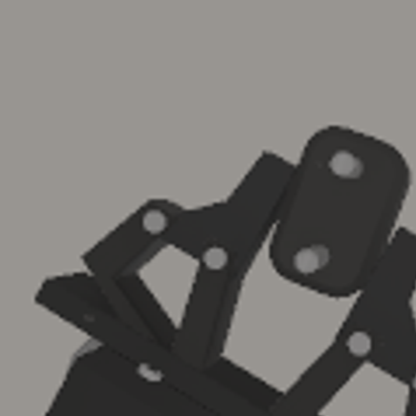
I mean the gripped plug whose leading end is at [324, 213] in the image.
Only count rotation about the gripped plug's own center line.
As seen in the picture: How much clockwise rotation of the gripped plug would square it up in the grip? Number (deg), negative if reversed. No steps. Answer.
9
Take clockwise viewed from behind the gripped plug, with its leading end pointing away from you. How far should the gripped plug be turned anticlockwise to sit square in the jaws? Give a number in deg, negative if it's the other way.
9
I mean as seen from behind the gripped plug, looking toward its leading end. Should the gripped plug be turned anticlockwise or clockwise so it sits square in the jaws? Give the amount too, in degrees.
9° anticlockwise
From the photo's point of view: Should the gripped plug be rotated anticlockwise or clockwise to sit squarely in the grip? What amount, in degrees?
9° clockwise
